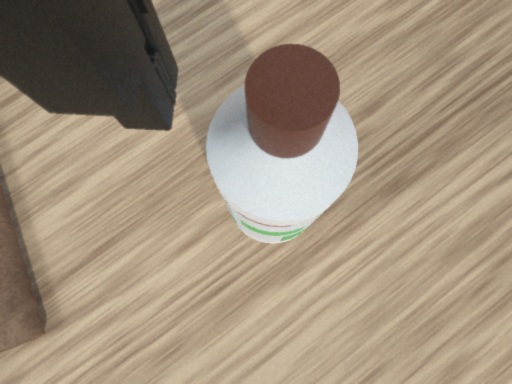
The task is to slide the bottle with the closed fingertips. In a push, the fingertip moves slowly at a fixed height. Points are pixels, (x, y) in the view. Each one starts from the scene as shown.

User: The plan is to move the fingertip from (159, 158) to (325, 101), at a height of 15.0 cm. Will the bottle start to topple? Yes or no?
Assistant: Yes

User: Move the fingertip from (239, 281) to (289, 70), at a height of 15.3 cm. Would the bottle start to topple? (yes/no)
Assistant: yes
